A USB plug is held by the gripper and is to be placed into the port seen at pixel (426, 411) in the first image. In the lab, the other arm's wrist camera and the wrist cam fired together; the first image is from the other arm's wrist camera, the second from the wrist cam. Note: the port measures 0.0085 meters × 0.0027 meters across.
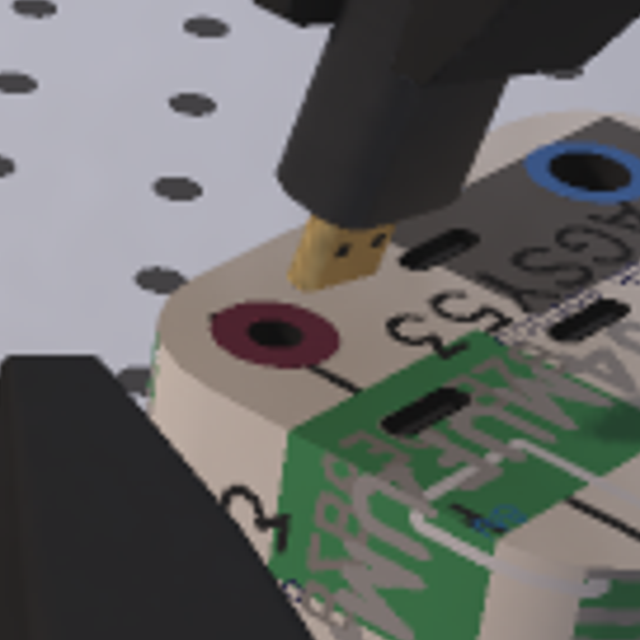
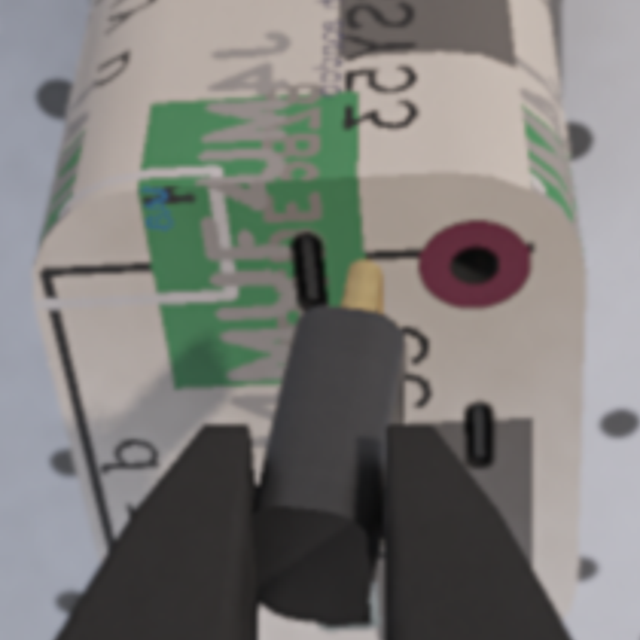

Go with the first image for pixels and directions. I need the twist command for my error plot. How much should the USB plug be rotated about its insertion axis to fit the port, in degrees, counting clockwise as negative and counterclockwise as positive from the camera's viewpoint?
4°
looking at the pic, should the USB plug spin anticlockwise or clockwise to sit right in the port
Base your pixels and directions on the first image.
anticlockwise
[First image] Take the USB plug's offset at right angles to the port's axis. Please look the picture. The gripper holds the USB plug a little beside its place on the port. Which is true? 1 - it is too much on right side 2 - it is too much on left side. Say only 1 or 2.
2
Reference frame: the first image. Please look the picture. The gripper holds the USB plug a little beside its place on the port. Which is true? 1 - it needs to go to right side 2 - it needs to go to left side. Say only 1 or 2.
1
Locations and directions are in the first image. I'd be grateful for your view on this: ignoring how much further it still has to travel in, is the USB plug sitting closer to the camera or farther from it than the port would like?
closer
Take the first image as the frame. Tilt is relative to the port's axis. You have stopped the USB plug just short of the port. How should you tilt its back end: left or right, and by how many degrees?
Left, 12°
